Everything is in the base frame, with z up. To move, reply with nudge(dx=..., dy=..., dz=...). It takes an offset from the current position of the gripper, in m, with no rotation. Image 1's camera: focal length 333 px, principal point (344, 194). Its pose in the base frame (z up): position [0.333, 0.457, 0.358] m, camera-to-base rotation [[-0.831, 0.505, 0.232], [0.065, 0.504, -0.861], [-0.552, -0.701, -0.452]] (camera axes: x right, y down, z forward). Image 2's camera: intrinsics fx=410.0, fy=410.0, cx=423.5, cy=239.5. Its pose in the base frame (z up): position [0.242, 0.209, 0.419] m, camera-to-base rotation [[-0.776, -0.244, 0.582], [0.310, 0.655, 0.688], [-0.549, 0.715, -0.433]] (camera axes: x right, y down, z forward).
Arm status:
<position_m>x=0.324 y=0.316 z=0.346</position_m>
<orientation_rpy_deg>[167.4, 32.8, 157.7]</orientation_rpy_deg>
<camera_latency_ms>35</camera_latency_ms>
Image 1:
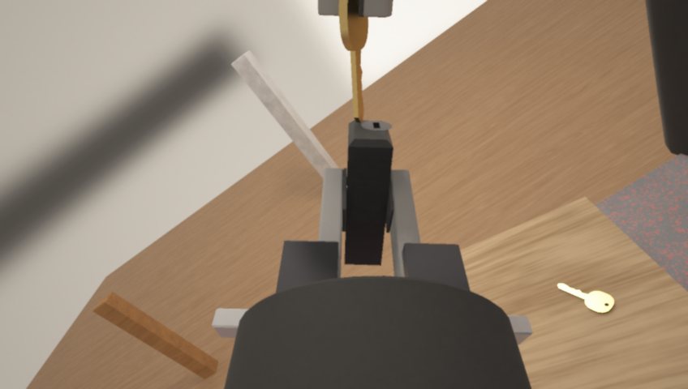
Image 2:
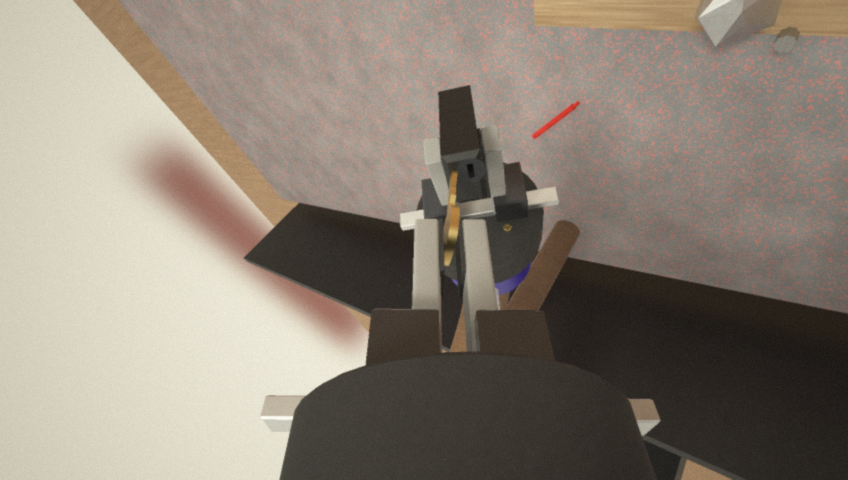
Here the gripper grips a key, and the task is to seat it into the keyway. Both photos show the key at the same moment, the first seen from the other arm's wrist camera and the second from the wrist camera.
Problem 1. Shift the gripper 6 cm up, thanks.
nudge(dx=0.000, dy=0.000, dz=0.060)
